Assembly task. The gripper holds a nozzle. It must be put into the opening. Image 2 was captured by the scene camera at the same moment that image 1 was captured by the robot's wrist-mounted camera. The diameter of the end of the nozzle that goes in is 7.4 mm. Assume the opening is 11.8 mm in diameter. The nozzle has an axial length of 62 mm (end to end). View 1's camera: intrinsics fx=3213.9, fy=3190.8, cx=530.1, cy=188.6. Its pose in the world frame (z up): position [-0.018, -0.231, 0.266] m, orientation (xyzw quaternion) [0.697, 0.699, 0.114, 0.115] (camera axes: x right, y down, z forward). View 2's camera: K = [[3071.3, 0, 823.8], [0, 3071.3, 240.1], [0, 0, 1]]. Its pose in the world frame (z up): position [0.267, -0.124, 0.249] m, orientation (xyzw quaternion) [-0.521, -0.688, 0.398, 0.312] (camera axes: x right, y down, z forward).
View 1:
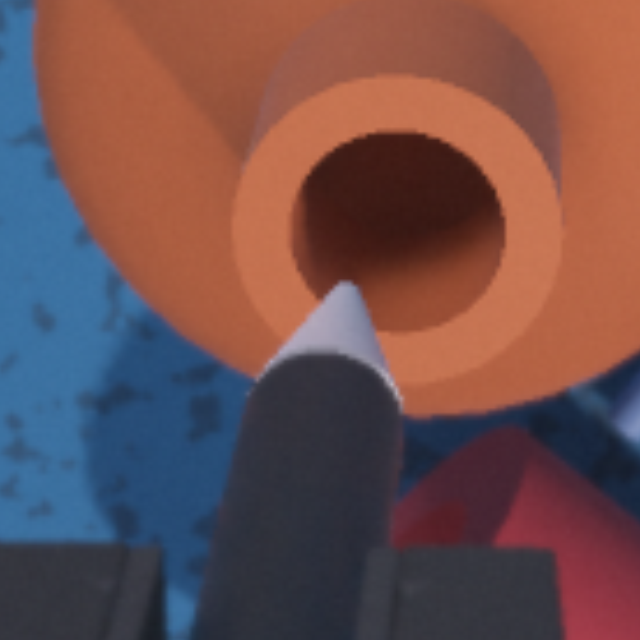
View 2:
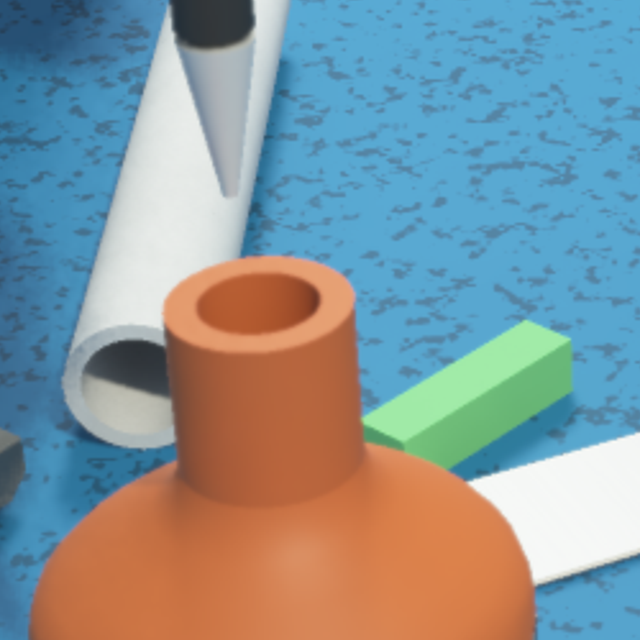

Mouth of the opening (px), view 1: [397, 232]
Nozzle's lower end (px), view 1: [346, 295]
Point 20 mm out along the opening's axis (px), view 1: [380, 369]
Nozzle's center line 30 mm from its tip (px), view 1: [302, 543]
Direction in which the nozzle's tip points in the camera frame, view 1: [0.01, -0.32, 0.95]
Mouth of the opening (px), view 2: [258, 303]
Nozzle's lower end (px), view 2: [230, 194]
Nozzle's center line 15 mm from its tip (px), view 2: [216, 48]
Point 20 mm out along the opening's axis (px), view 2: [242, 114]
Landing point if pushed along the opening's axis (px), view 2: [239, 297]
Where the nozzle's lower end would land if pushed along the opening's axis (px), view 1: [357, 224]
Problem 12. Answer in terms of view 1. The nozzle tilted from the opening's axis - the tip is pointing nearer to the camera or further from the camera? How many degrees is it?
0 degrees
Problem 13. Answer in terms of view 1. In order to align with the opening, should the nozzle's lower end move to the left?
No
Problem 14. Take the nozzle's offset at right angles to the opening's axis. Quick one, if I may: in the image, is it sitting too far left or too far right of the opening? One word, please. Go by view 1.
left
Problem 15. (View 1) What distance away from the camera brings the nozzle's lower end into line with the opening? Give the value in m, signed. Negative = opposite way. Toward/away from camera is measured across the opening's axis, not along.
0.0001
